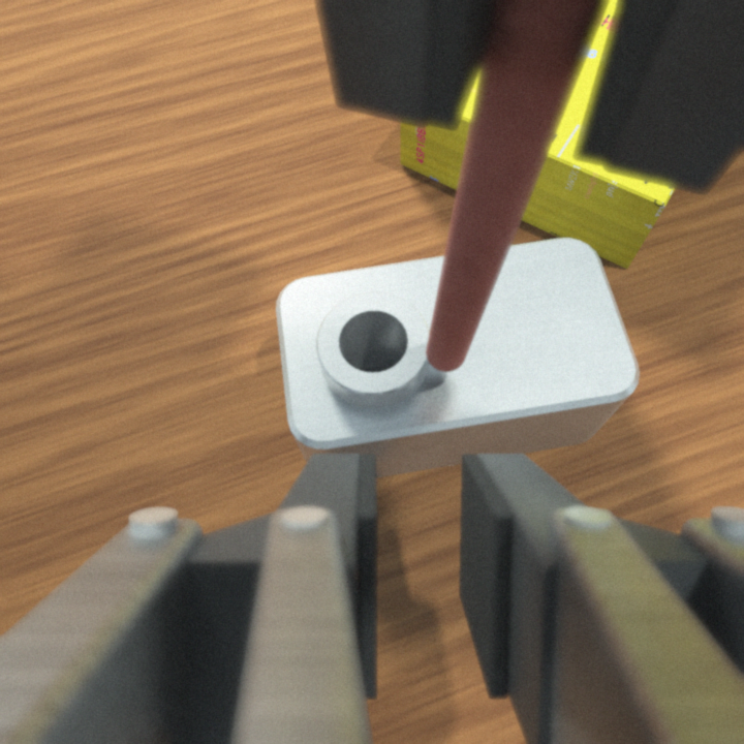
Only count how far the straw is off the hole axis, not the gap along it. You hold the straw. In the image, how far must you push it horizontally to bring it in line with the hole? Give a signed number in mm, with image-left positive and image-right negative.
+15.2 mm
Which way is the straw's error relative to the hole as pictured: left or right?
Right
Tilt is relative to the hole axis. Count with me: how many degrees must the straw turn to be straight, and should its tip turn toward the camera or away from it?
7 degrees, toward the camera.
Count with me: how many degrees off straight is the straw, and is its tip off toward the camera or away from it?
7 degrees, away from the camera.
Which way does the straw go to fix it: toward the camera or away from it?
Away from the camera, 3.3 mm.
